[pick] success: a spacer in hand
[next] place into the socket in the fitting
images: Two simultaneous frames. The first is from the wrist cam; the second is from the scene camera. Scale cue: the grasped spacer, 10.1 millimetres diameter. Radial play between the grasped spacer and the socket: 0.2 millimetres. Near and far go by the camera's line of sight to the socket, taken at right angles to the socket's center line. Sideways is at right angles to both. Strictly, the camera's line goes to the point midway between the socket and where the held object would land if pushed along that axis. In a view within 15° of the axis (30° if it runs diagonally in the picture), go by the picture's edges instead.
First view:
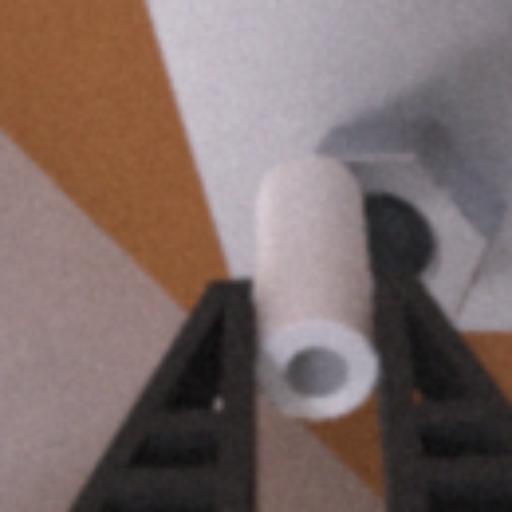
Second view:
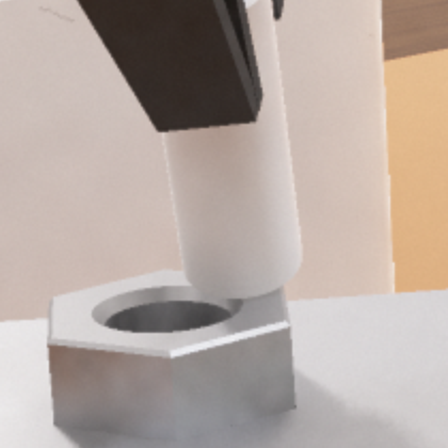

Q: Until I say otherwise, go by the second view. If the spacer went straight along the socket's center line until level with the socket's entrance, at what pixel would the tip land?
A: (243, 283)
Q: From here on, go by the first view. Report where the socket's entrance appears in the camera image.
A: (381, 244)
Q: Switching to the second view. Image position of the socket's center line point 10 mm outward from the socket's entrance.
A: (158, 192)
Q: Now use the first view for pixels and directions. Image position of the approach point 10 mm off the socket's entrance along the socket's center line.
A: (349, 299)
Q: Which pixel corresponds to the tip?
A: (310, 199)
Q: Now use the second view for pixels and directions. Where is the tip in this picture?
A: (242, 260)
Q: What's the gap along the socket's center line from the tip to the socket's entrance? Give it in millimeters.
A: 2.0 mm
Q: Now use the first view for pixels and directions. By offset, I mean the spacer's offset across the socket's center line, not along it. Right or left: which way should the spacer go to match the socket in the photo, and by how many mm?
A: Right, 8.5 mm
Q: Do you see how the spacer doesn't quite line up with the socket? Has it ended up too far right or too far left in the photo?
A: It's ended up too far left.
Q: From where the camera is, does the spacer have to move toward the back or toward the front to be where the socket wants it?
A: back
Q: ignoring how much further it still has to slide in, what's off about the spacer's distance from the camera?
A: it's too close
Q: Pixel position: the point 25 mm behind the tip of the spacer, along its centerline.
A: (315, 349)
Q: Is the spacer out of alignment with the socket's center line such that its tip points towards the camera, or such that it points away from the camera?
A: Away
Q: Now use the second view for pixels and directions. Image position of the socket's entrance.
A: (167, 308)
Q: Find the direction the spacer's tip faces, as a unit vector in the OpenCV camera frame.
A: [0.14, 0.75, 0.65]
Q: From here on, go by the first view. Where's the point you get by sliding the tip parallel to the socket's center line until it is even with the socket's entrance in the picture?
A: (317, 189)
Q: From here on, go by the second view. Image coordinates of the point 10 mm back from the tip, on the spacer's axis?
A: (229, 165)
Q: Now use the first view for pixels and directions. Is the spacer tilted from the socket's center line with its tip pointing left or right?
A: Left
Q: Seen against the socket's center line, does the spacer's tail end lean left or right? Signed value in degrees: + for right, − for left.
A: +18
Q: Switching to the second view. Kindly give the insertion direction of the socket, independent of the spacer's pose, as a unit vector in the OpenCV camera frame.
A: [0.08, 0.94, 0.33]
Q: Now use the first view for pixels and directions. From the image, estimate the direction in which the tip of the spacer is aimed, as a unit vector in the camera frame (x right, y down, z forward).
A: [-0.01, -0.56, 0.83]
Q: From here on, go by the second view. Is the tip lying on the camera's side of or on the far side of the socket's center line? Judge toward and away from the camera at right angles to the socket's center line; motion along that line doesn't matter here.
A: Far side
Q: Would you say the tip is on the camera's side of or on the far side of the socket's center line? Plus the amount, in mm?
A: Far side, 5.5 mm
